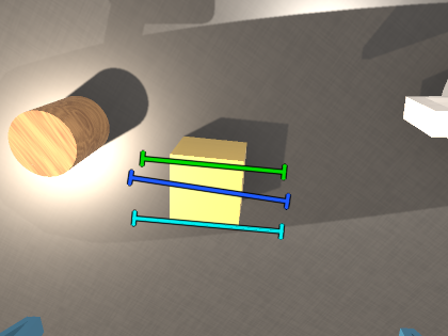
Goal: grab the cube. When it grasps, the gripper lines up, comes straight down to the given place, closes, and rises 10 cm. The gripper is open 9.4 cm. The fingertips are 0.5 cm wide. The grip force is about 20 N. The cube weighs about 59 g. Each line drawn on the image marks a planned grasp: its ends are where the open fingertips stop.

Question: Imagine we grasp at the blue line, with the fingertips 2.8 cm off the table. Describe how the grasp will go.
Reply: It's held firmly, and lifts cleanly.
